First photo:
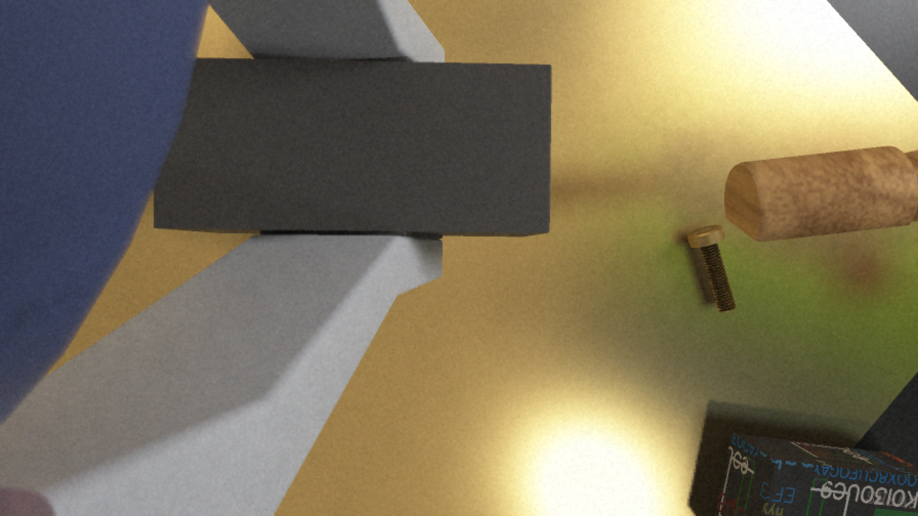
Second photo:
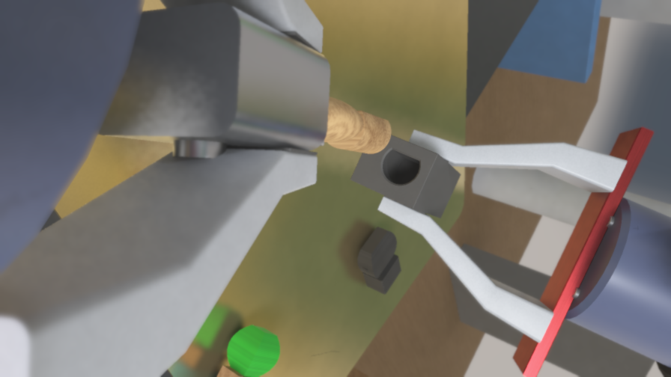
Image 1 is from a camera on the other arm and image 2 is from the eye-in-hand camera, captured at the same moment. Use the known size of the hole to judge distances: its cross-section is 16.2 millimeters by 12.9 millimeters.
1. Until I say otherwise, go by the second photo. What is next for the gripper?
Swing the held insert's rear end 2.5° right and 6.7° up in the image, pivoting on its tip. Roll it 20.2° clockwise, as seen from its rear end. Move the held insert 0.7 mm right and 6.0 mm down in the image. Then guide it straight in.
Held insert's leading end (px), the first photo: (741, 206)
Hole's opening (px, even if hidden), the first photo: (538, 172)
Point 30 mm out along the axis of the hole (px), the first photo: (717, 174)
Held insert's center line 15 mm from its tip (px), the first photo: (827, 197)
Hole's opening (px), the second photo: (400, 165)
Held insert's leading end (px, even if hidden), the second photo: (371, 132)
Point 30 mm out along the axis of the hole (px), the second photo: (378, 151)
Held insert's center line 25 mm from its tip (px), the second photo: (343, 125)
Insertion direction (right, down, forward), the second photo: [0.38, 0.12, 0.92]
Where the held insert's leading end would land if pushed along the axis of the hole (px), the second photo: (398, 151)
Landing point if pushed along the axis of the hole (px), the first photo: (535, 204)
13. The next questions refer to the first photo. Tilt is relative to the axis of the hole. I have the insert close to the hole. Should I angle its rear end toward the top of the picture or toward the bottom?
Bottom
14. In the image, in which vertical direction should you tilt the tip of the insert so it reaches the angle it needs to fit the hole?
Up
